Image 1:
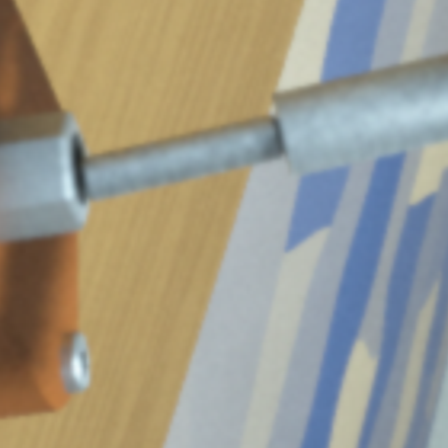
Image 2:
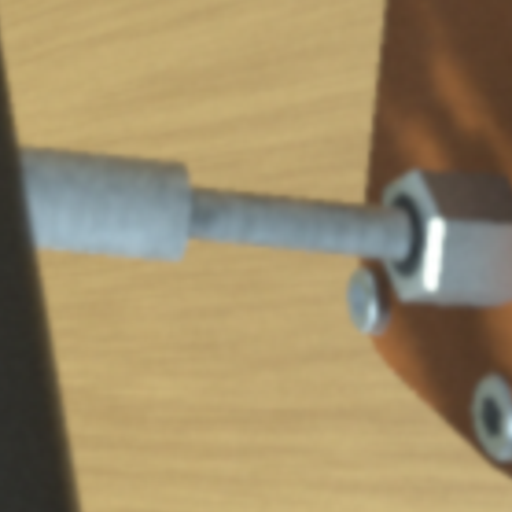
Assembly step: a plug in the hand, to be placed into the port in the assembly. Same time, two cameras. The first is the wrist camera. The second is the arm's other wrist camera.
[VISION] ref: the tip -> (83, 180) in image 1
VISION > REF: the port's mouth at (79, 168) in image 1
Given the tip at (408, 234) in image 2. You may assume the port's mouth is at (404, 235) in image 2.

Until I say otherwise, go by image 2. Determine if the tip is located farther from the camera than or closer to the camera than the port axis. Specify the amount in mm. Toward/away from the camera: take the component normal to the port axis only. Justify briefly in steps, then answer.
Image 2: tip at (408, 234), port at (404, 235)
Image 1: tip at (83, 180), port at (79, 168)
Let g be the gap along the axis, d the offset away from image 2's camera, and s the offset downward in image 2
s ≈ 0.0 mm
In image 2 it looks -0.2 mm out along the axis: 0.9 g + 0.44 d = -0.2
In image 1 it looks 1.1 mm across the axis (down is positive): -0.96 d - 0.28 s = 1.1
Solving: g = 0.3 mm, d = -1.1 mm
Final answer: 1.1 mm closer

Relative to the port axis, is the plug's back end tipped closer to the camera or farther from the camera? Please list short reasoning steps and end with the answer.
Tip at (408, 234)
20 mm back along its center line: (154, 208)
If it were straight, that would be at (159, 220)
The difference has a component of 7.3 px farther from the camera
At about 3.89 px/mm, that's 7.3 / 3.89 = 1.9 mm
Its back end leans asin(1.9 / 20) = 5° that way, so its tip points closer to the camera
Final answer: Farther

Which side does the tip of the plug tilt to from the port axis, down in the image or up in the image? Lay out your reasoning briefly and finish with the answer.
Tip at (408, 234)
20 mm back along its center line: (154, 208)
If it were straight, that would be at (159, 220)
The difference has a component of 11.4 px up in the image
At about 13.55 px/mm, that's 11.4 / 13.55 = 0.8 mm
Its back end leans asin(0.8 / 20) = 2° that way, so its tip points down in the image
Final answer: Down
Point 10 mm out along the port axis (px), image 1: (190, 152)
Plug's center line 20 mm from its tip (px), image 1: (303, 129)
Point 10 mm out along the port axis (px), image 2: (283, 227)
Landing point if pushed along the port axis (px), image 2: (411, 235)
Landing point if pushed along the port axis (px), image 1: (79, 181)

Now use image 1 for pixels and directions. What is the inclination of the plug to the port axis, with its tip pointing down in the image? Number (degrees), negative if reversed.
4

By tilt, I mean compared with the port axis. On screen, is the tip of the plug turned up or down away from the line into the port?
down
